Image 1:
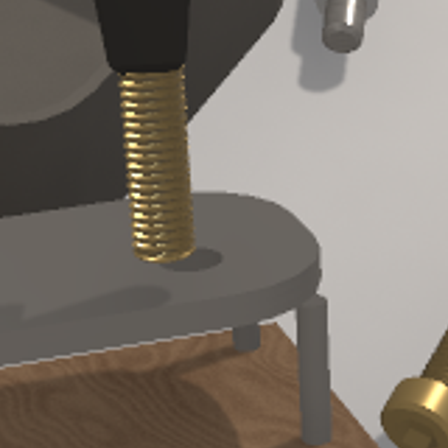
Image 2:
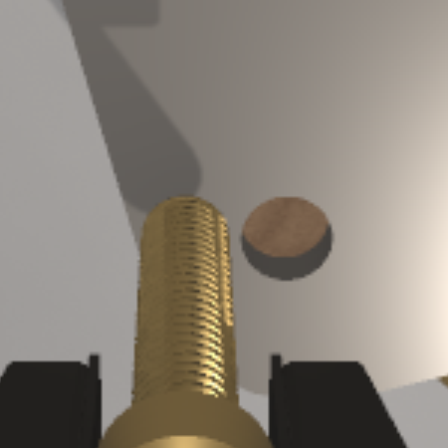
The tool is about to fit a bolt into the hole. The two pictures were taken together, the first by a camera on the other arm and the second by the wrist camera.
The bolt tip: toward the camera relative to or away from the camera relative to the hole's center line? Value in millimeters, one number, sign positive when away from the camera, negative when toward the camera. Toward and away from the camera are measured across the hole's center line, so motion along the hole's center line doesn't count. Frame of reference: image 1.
-11.5
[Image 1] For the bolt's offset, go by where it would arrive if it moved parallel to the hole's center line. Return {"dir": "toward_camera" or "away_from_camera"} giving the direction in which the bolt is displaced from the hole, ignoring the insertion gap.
{"dir": "toward_camera"}
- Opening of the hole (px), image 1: (190, 259)
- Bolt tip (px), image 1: (164, 251)
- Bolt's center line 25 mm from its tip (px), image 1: (153, 96)
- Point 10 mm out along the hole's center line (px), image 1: (186, 201)
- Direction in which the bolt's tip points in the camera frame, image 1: [0.08, 0.94, 0.34]
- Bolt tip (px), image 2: (185, 234)
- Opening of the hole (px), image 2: (286, 238)
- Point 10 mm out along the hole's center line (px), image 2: (292, 282)
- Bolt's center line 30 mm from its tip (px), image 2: (185, 388)
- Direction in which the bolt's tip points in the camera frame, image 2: [0.00, -0.23, 0.97]
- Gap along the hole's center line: 6.1 mm
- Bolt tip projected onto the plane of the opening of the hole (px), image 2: (185, 209)
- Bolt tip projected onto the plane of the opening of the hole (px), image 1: (167, 288)
